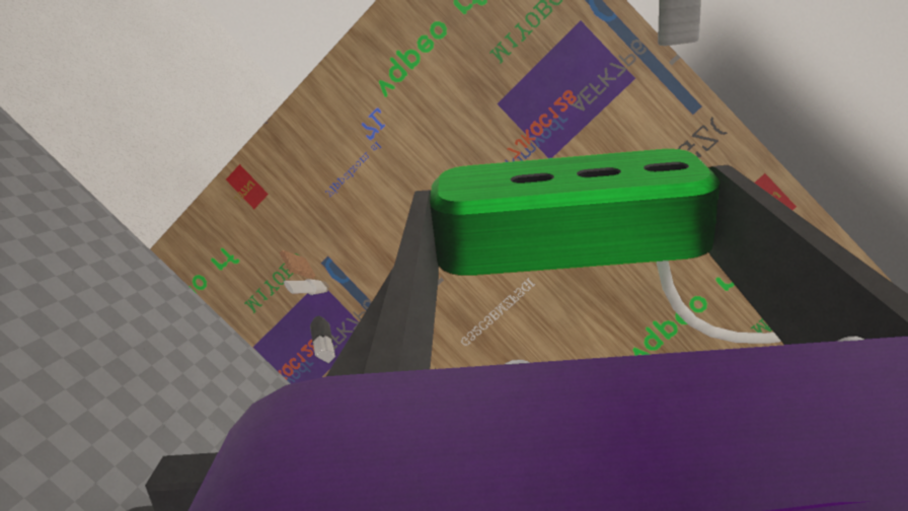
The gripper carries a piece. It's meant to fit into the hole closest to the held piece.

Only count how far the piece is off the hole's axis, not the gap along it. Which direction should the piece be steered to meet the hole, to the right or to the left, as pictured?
It should be steered to the left.
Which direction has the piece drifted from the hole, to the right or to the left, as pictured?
It has drifted to the right.
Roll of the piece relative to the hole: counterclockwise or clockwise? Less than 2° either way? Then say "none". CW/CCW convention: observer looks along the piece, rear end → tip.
counterclockwise
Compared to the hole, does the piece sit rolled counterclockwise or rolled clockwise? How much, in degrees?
4.4° counterclockwise
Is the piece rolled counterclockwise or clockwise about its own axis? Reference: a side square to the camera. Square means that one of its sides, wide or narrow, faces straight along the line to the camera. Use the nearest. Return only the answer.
counterclockwise
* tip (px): (678, 42)
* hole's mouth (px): (666, 166)
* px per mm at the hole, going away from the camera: 1.7
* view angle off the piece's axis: 79.0°
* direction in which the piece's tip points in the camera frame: [0.11, 0.88, 0.46]
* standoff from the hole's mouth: 26 mm
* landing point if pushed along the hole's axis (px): (670, 163)
